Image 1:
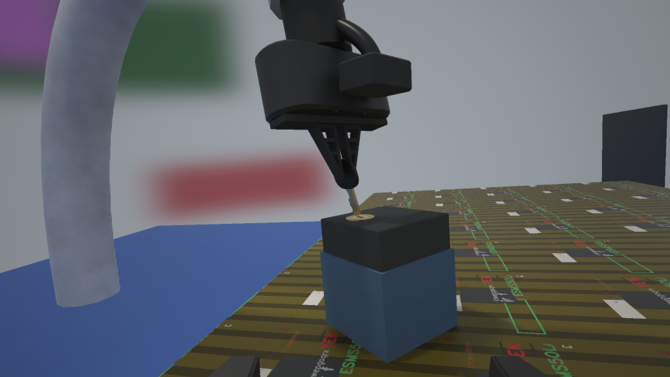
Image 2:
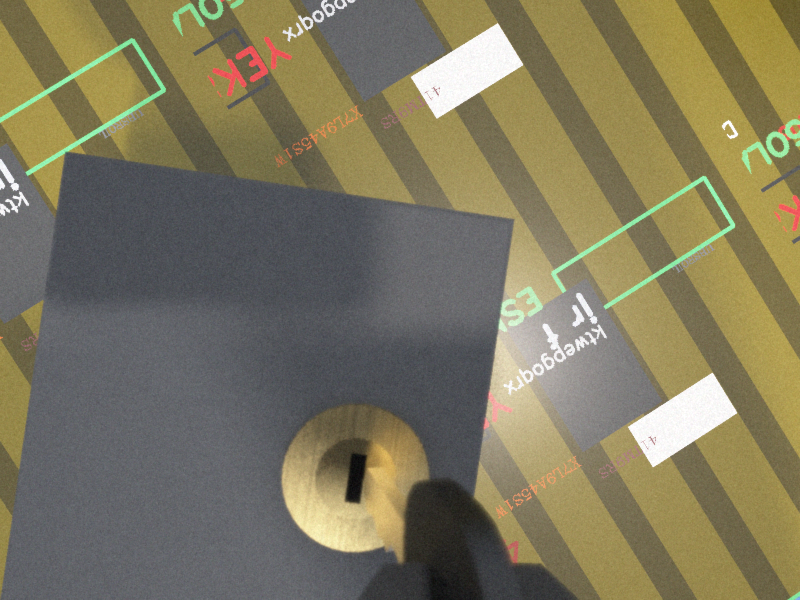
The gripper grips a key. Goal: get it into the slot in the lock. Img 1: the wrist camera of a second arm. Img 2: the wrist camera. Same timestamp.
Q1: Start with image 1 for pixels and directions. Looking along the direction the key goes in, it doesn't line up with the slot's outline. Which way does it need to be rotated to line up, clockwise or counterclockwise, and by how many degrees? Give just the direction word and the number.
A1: clockwise 8

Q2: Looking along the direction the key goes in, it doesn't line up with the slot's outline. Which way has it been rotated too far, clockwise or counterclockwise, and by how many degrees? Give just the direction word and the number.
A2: counterclockwise 8

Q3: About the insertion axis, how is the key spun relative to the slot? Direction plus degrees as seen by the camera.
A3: CCW 8°

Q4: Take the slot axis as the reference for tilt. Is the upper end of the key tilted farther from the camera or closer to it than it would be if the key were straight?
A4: closer

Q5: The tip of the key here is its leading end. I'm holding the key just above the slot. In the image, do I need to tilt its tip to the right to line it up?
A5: No

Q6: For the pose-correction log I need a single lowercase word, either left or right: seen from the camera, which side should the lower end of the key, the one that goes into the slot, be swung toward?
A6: left

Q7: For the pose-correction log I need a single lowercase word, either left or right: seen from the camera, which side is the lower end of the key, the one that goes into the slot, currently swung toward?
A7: right

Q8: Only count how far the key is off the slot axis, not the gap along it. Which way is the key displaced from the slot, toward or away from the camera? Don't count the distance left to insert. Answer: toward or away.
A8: toward

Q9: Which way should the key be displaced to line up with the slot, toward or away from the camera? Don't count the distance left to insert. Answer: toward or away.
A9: away

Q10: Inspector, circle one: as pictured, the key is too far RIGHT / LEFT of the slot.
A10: Left

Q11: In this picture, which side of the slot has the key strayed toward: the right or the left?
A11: It has strayed toward the left.
